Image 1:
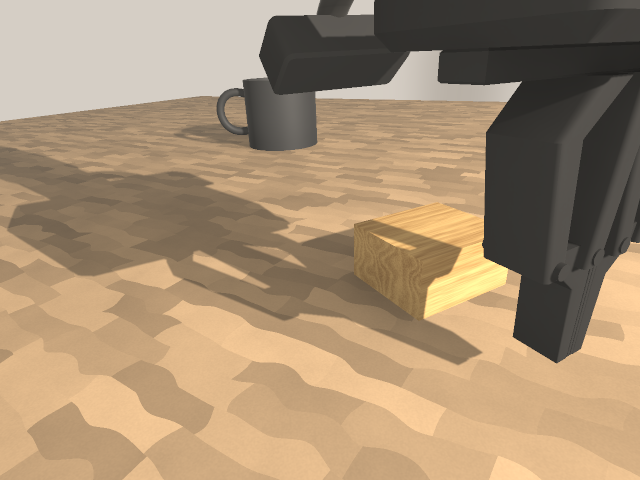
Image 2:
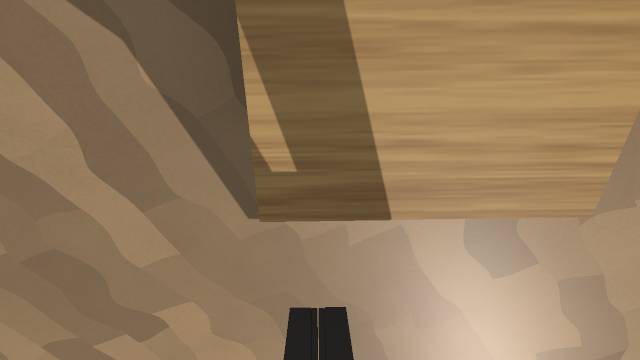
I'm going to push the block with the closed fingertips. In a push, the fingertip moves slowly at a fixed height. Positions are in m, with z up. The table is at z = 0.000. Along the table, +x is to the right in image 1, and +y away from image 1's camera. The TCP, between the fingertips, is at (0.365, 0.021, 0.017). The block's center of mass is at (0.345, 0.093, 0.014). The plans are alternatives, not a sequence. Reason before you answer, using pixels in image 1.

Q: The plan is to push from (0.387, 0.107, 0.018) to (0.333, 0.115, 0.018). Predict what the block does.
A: Center of mass: (429, 253)
Path: (506, 231) to (398, 228)
Looking along the push, its line passes 0.020 m right of the center of mass.
Pushing on the right turns it counterclockwise.
Answer: It slides, and turns counterclockwise by about 25° (seen from above).

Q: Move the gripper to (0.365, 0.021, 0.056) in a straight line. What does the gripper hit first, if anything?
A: Path of the gripper's tip: (545, 342) to (572, 231)
Height above the table: 0.017 m to 0.056 m
Nothing is in the way.
Answer: Nothing
